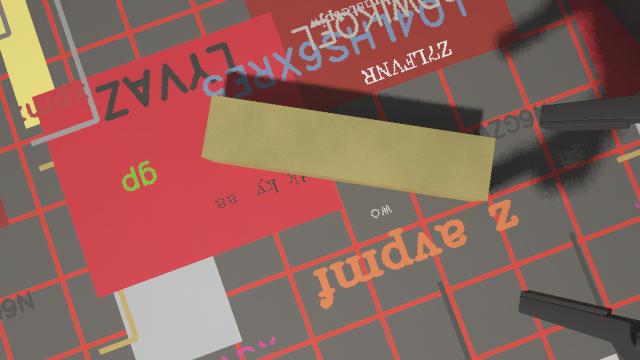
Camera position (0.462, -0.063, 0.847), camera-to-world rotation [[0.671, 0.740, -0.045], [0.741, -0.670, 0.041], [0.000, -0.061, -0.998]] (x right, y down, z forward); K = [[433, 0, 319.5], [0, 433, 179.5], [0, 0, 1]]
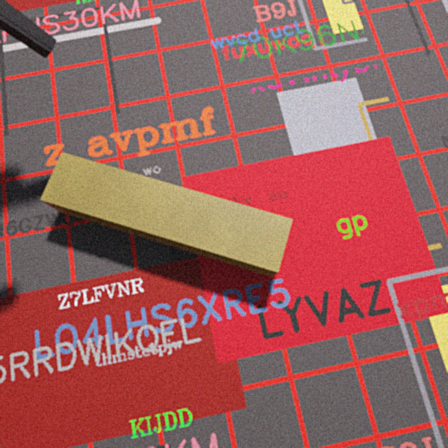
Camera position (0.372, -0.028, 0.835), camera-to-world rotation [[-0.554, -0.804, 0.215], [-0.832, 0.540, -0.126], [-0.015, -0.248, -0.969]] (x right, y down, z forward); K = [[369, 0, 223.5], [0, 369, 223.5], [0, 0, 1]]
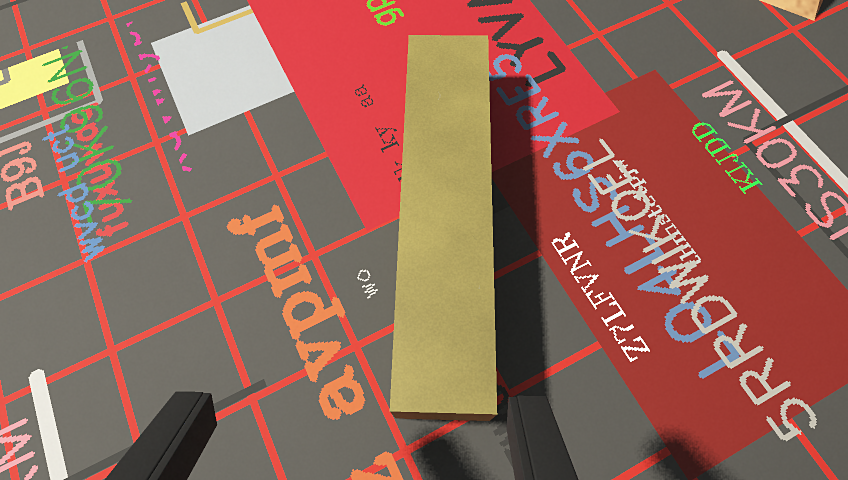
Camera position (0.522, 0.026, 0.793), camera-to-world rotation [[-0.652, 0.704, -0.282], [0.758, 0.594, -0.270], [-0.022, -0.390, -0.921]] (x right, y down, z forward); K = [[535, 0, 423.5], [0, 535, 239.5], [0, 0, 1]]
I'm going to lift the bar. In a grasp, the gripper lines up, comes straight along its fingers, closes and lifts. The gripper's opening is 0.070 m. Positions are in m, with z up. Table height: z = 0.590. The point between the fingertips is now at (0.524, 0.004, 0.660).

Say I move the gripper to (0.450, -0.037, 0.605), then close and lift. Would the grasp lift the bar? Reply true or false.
true

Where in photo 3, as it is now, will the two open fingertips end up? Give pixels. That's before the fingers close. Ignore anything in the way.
(344, 203) and (521, 203)

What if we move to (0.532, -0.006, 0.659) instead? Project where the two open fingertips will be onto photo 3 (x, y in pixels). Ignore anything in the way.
(168, 404) and (454, 407)

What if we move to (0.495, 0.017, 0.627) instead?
(356, 369) and (586, 372)
